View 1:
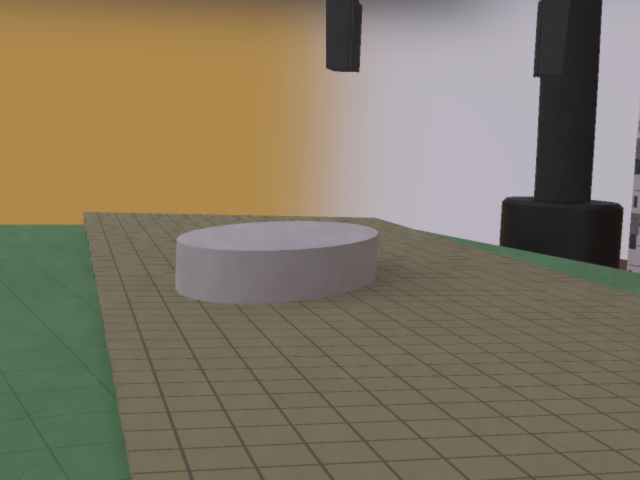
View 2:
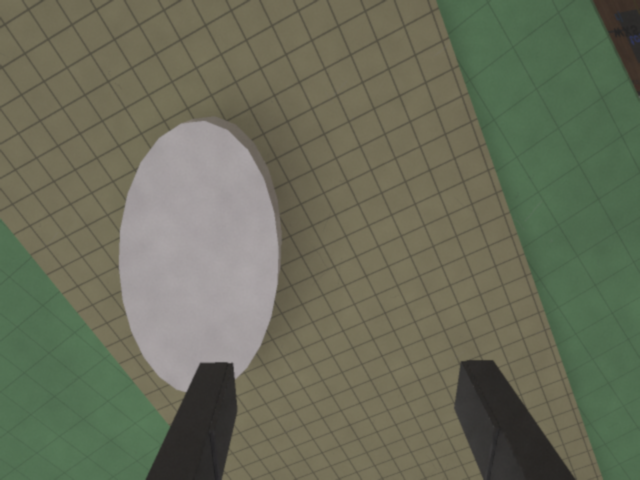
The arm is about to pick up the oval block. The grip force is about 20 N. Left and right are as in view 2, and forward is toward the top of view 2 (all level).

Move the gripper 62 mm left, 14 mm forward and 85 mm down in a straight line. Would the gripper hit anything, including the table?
Yes
